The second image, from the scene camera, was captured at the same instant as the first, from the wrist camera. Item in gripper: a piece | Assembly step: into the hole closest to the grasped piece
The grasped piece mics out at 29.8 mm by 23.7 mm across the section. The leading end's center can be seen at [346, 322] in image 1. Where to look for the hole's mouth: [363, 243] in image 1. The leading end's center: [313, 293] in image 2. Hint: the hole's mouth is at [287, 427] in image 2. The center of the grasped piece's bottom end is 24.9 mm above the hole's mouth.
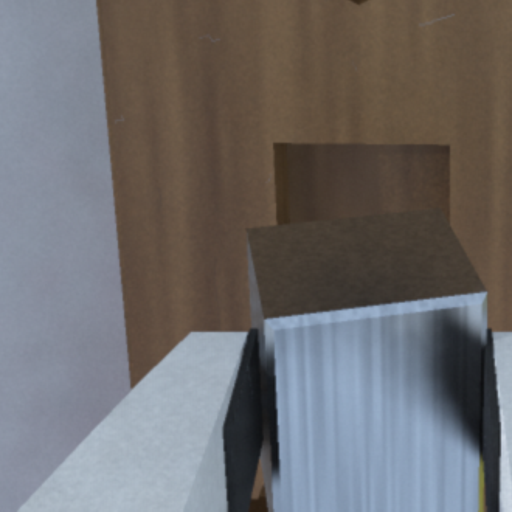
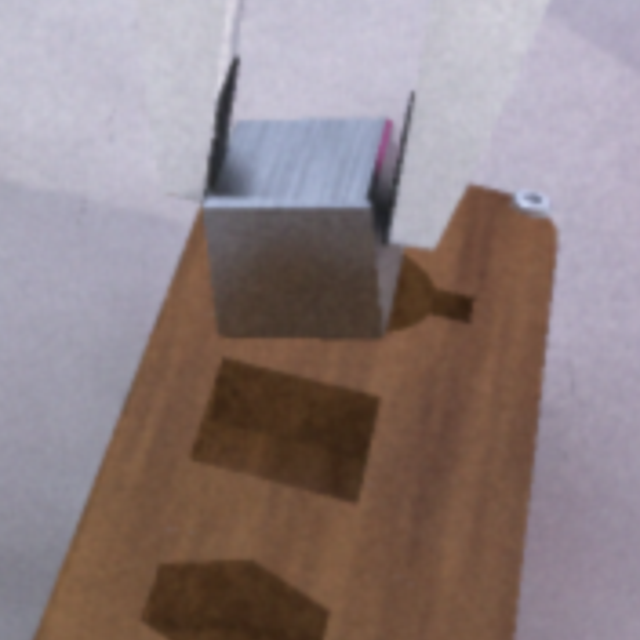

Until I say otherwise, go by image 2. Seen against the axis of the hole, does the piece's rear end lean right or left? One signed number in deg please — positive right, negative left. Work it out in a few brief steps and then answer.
Leading end at [313, 293]
20 mm back along its center line: [301, 171]
If it were straight, that would be at [337, 176]
The difference has a component of 36.4 px left
At about 7.02 px/mm, that's 36.4 / 7.02 = 5.2 mm
Its rear end leans asin(5.2 / 20) = 15° that way, so its leading end points right
=> -15
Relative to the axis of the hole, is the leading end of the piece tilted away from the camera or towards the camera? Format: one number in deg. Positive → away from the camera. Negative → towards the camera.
-1
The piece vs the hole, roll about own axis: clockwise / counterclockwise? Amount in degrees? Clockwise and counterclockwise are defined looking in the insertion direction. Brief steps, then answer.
Across its leading end, its midline runs from [239, 293] to [389, 294]
Matched to the hole, that would run from [239, 293] to [389, 294]
So it's rolled about 0°
=> 0°
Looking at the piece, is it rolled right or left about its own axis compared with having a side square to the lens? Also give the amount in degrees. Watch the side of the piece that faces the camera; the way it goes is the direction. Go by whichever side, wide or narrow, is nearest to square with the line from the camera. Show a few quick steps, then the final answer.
Across its leading end, its midline runs from [239, 293] to [389, 294]
Square to the camera, that would run from [238, 298] to [389, 288]
So it's rolled about 10° left
=> left, 10°
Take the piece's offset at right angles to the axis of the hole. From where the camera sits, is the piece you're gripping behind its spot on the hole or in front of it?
In front
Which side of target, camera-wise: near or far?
Near.
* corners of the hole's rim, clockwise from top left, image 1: [273, 142], [450, 144], [448, 338], [281, 335]
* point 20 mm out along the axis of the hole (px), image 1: [350, 314]
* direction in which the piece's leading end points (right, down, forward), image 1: [-0.23, -0.31, 0.92]
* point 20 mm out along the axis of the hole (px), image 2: [309, 316]
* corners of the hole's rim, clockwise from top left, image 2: [222, 356], [381, 396], [358, 504], [188, 459]
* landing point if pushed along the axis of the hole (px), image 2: [285, 433]
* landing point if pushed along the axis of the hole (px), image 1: [362, 231]
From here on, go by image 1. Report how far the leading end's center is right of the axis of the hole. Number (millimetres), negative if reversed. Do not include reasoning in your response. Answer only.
-0.4
